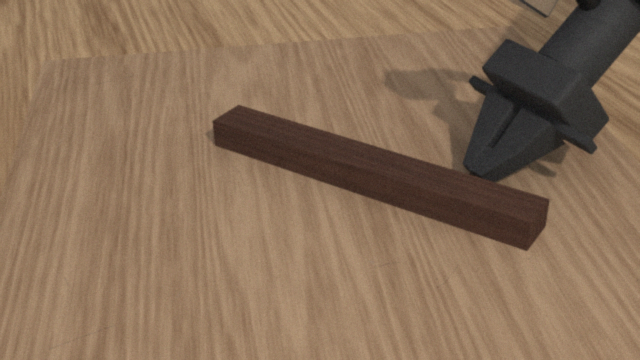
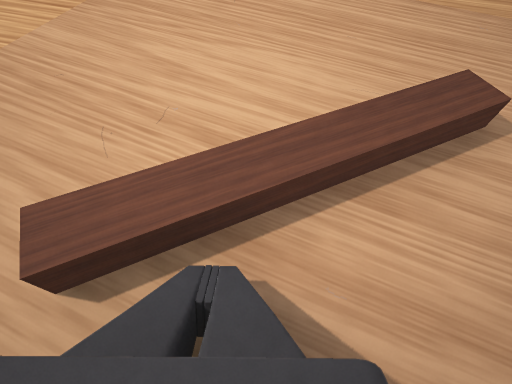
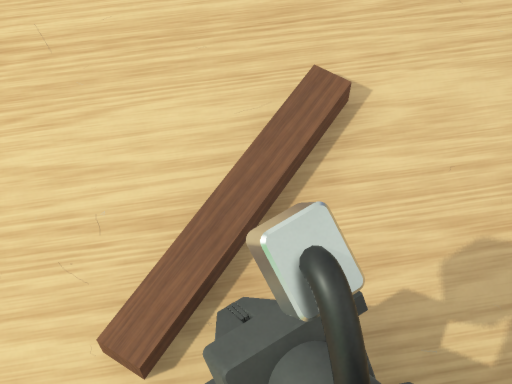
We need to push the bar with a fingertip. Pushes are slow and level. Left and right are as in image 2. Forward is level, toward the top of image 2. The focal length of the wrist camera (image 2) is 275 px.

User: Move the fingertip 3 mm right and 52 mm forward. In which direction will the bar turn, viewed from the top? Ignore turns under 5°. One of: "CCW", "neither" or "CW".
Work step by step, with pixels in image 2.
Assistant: The push goes from [213, 280] to [228, 170].
In image 2, it goes mostly up.
The center of mass is at [304, 158]. Projected to the push's height, it's at [303, 163].
The push's line passes left of the center of mass.
Pushing up, left of the center of mass, turns it clockwise.
Answer: CW
